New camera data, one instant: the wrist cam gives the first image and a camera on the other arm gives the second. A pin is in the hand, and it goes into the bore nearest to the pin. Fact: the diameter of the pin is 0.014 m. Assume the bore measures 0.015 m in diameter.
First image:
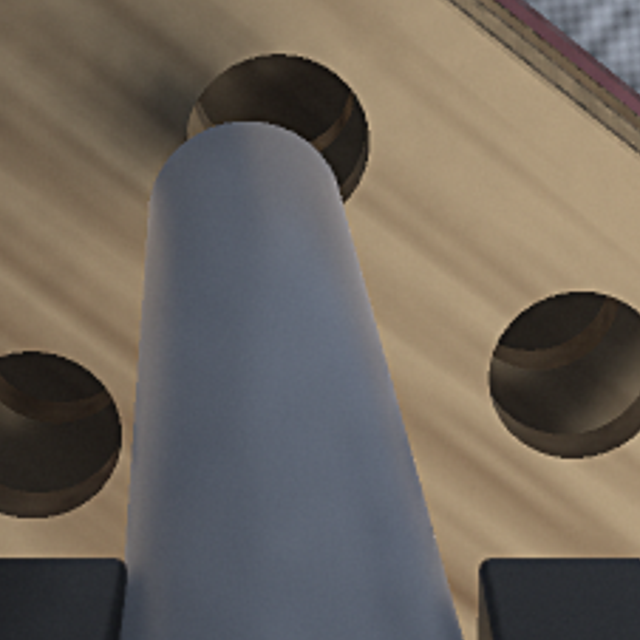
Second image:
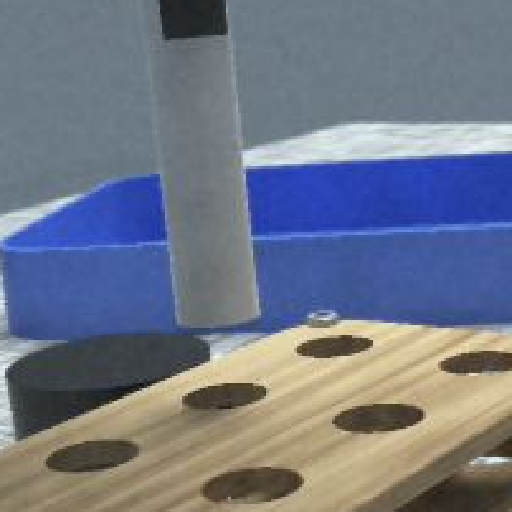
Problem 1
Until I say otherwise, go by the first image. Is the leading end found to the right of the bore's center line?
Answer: no
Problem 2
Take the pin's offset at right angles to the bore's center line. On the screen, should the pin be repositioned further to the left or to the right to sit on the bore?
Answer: It should be repositioned further to the right.
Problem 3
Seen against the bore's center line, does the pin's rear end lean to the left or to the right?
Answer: right
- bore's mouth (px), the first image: (277, 143)
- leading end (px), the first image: (245, 214)
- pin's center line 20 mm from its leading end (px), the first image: (257, 335)
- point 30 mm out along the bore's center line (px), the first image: (287, 294)
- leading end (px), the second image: (218, 318)
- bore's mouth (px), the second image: (225, 395)
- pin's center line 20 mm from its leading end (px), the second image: (205, 201)
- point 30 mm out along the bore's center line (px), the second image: (205, 227)
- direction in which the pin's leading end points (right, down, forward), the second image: [0.09, 0.97, 0.24]
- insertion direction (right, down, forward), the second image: [0.09, 0.96, 0.27]
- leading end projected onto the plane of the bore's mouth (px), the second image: (227, 400)
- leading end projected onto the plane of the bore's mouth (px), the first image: (245, 149)
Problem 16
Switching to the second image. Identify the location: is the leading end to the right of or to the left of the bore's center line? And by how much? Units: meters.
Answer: 0.000 m
